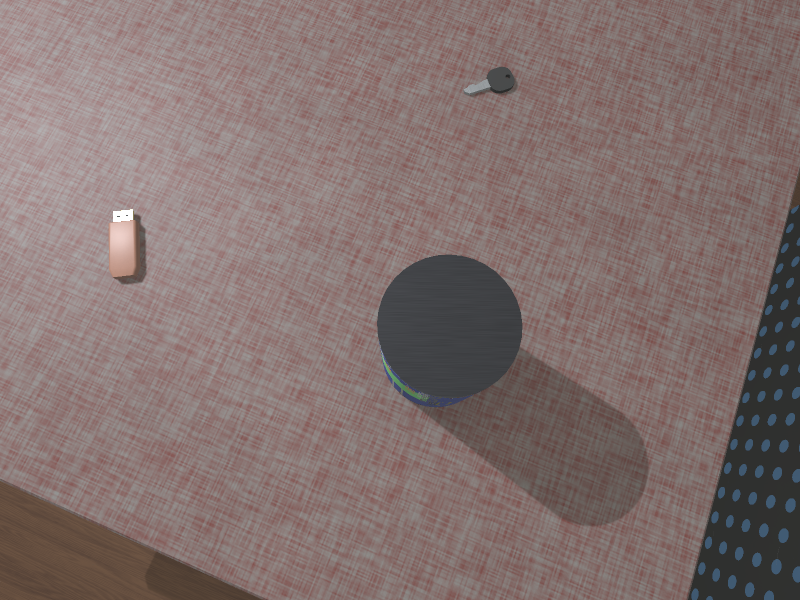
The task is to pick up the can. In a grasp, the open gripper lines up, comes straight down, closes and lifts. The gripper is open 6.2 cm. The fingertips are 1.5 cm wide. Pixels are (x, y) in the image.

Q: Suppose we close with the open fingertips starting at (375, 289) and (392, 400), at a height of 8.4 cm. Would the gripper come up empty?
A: Yes.
